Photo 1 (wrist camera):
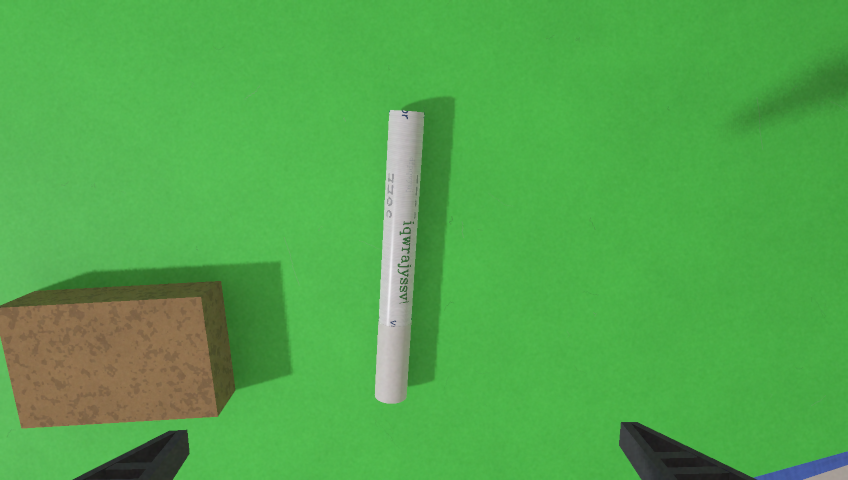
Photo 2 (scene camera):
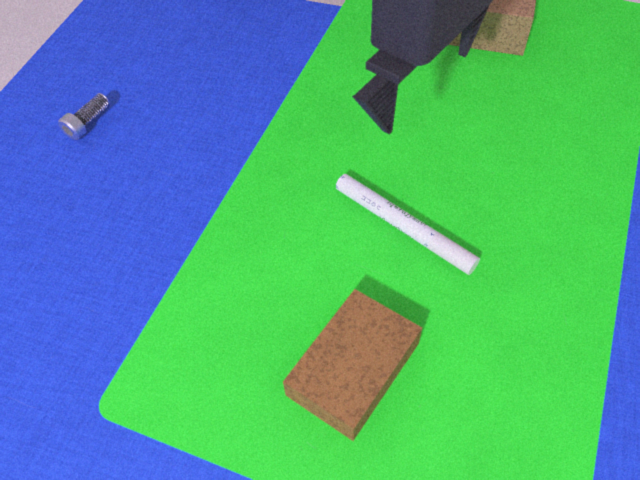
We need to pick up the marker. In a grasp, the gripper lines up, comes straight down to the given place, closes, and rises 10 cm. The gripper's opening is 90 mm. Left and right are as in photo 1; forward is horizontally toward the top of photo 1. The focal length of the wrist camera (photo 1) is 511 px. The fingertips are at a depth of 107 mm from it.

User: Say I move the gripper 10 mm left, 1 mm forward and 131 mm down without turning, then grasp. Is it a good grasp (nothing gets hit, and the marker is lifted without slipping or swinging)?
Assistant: No.
